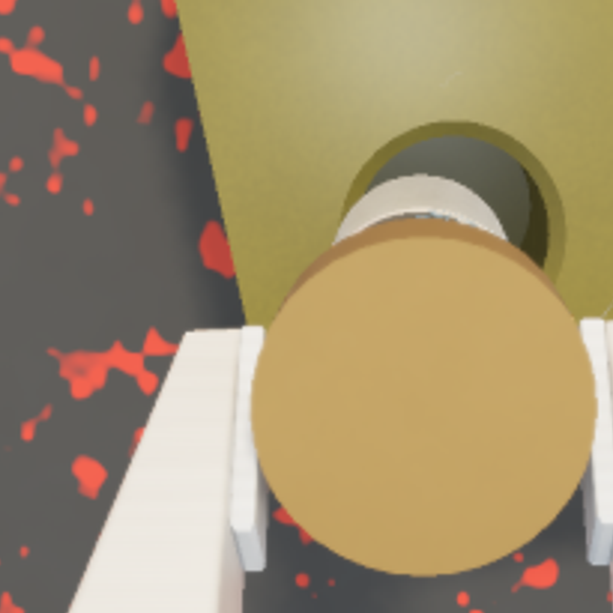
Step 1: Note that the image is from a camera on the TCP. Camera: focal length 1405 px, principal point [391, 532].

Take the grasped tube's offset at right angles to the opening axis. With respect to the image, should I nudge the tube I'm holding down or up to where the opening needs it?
up

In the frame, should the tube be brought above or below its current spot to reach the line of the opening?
Above

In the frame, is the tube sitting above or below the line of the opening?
Below

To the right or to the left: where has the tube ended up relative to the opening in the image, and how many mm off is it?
To the left, 3.2 mm

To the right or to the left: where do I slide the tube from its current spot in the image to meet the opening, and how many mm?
To the right, 3.2 mm
